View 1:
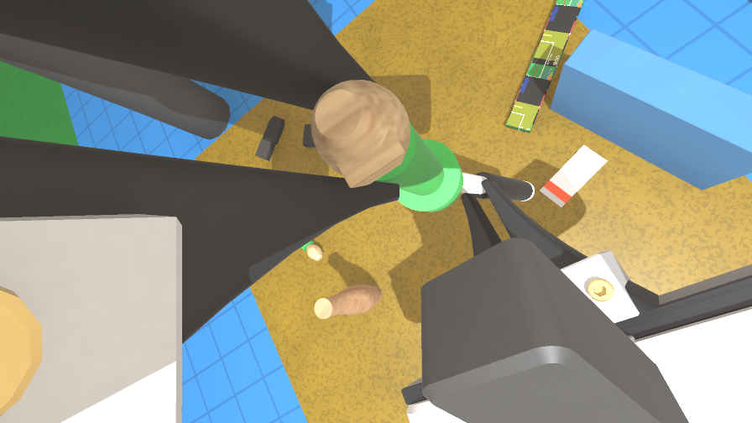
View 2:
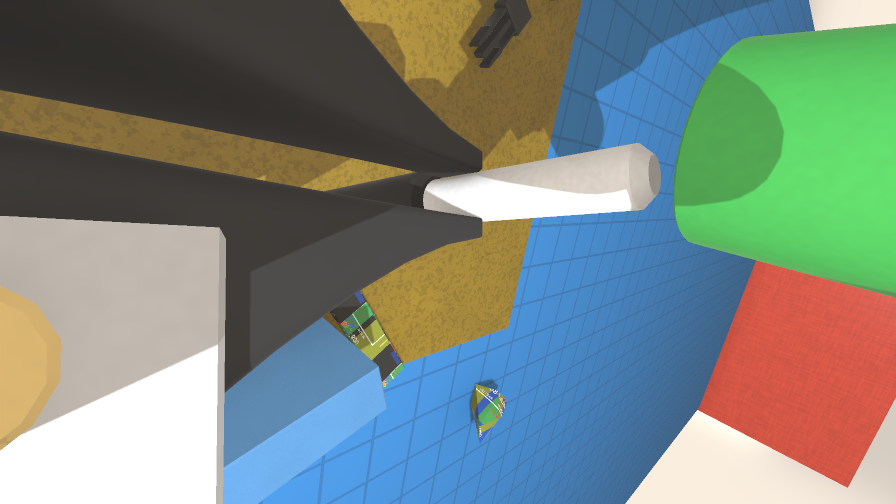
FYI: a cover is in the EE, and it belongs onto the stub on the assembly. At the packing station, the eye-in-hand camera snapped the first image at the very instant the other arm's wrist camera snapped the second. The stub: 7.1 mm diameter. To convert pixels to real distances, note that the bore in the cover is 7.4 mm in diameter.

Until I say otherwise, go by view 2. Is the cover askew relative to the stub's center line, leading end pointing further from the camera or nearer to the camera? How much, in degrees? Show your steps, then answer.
If it were straight, the cover would be seen about 82° from end-on
It's seen about 70° from end-on
Its back end leans 82 - 70 = 12° nearer to the camera, so its leading end points further from the camera
Answer: Further, 12 deg

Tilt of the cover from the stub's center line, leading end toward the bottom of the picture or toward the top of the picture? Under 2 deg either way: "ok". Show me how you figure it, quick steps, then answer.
Leading end at (724, 148)
10 mm back along its center line: (869, 161)
If it were straight, that would be at (877, 125)
The difference has a component of 35.2 px toward the bottom of the picture
At about 13.16 px/mm, that's 35.2 / 13.16 = 2.7 mm
Its back end leans asin(2.7 / 10) = 16° that way, so its leading end points toward the top of the picture
Answer: Up

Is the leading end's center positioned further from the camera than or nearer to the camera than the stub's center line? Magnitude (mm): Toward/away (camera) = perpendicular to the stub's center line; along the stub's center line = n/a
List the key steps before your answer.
View 2: leading end at (724, 148), stub at (654, 174)
View 1: leading end at (432, 181), stub at (445, 180)
Let g be the gap along the axis, d the offset away from view 2's camera, and s the offset downward in view 2
s ≈ -1.7 mm
In view 2 it looks 6.0 mm out along the axis: 0.96 g + 0.26 d = 6.0
In view 1 it looks 0.9 mm across the axis (down is positive): -0.61 d - 0.79 s = 0.9
Solving: g = 6.1 mm, d = 0.7 mm
Answer: Further, 0.7 mm
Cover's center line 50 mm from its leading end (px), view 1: (390, 152)
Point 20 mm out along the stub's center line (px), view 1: (413, 175)
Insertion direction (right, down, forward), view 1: [0.60, -0.01, 0.80]
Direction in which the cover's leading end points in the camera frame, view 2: [-0.59, -0.29, 0.75]
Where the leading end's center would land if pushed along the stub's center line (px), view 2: (655, 158)
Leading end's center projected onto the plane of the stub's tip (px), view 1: (440, 182)
